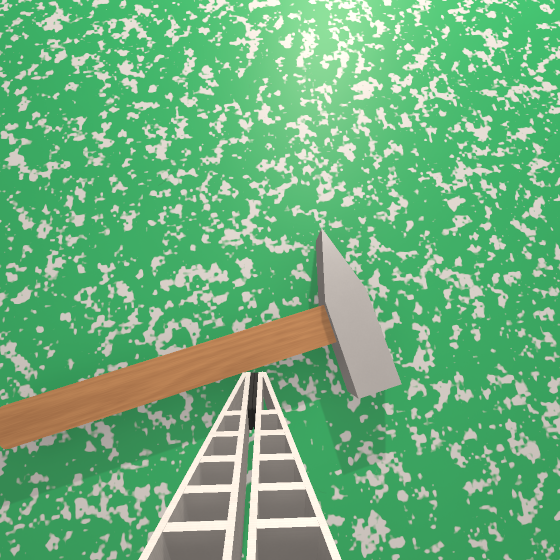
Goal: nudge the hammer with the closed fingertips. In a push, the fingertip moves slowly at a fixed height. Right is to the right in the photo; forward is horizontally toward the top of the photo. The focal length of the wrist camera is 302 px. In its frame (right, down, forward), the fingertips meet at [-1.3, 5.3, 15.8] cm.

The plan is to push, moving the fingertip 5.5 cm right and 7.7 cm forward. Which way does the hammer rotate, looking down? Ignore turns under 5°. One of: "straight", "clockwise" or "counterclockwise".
clockwise

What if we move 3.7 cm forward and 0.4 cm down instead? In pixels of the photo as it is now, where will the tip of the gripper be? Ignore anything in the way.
[256, 312]
